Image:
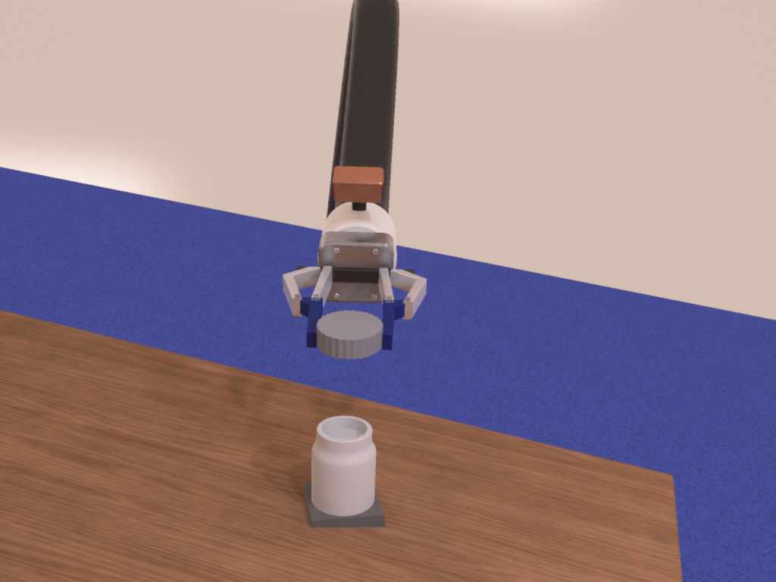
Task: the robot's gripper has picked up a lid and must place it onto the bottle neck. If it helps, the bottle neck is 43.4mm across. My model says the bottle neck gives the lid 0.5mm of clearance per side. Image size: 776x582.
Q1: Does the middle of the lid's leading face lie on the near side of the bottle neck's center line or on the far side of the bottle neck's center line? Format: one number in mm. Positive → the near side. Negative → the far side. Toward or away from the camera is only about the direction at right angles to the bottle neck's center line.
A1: 0
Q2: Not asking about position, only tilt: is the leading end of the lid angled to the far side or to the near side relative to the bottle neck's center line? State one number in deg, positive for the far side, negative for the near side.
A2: 6
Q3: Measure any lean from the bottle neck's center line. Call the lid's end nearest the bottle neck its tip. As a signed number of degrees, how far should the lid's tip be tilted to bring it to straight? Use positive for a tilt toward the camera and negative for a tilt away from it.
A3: +6°
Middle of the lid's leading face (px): (349, 343)
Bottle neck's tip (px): (344, 428)
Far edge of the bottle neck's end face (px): (344, 415)
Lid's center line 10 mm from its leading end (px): (349, 331)
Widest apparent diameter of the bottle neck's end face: 53 px
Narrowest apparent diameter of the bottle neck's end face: 25 px
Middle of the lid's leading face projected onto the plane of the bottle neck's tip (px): (347, 428)
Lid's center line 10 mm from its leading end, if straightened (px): (349, 330)
